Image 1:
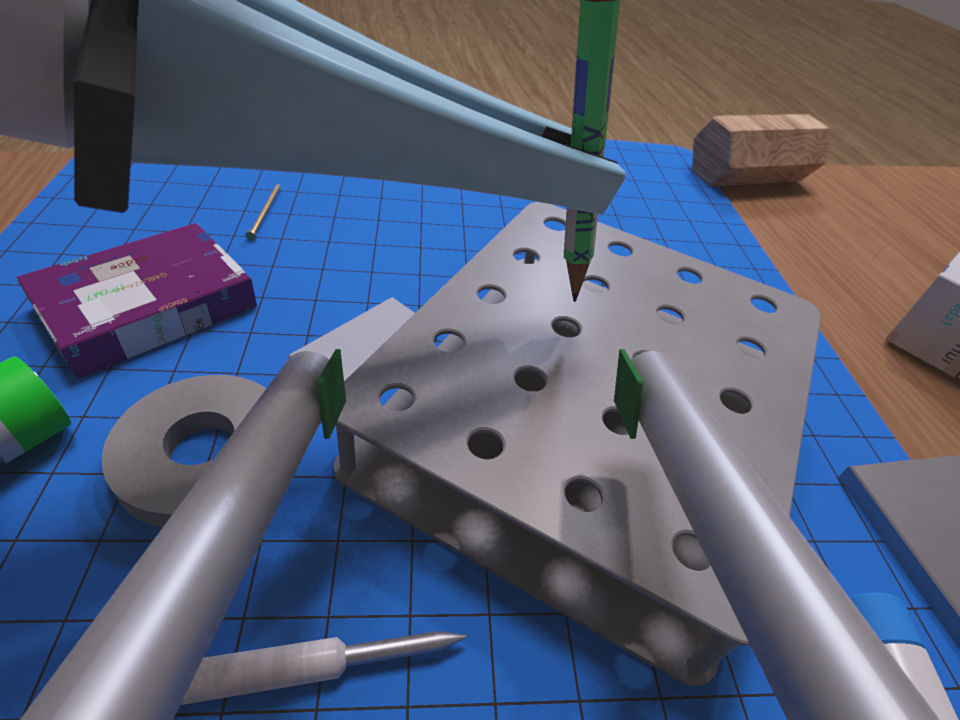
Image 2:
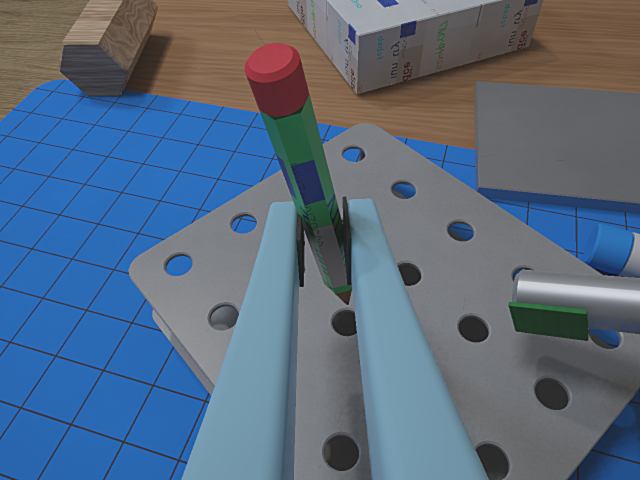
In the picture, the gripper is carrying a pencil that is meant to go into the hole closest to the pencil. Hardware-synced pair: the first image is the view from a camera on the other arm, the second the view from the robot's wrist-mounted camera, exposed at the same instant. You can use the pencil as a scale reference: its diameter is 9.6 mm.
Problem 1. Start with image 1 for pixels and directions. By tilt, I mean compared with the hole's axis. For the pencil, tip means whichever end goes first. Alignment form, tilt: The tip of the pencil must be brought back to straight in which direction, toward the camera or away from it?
The tip must be brought back 3° away from the camera.
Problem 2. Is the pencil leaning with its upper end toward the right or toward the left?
Its upper end is leaning toward the left.
